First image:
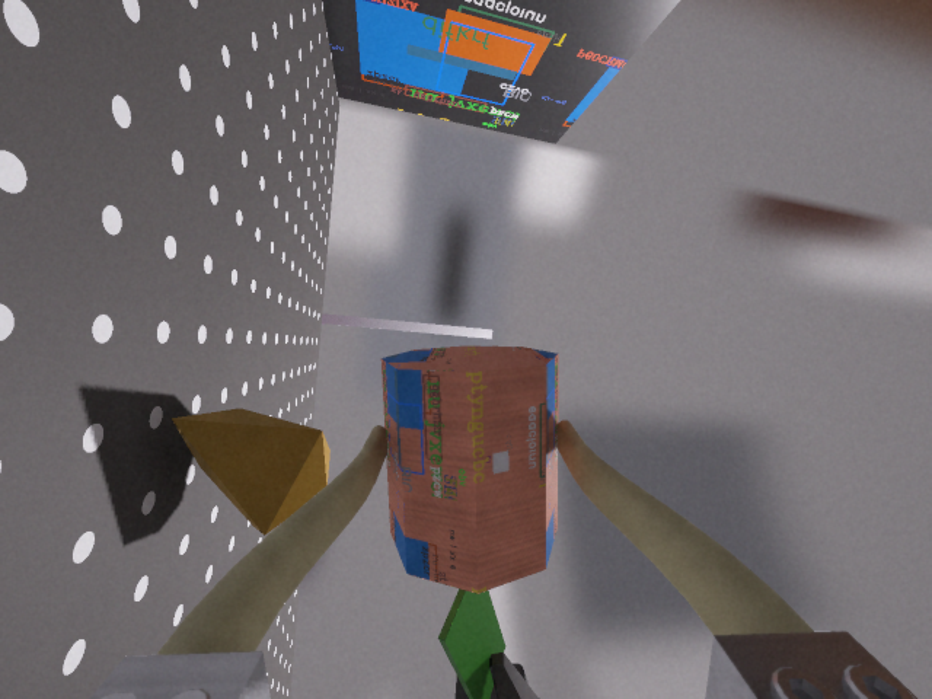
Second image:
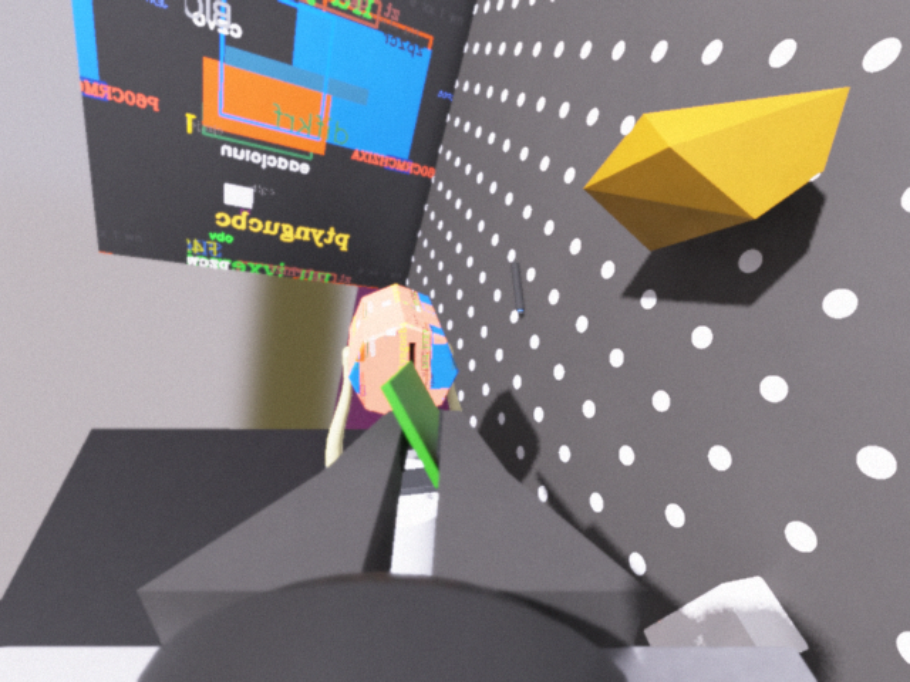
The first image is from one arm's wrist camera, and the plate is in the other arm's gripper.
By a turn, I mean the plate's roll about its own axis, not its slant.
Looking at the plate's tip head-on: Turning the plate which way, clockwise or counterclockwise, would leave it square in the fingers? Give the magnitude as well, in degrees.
28.6° counterclockwise

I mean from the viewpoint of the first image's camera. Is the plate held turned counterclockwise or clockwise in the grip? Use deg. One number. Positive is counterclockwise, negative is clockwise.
-28.6

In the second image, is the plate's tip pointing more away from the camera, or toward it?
away

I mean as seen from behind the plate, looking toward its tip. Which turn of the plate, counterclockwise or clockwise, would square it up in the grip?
clockwise
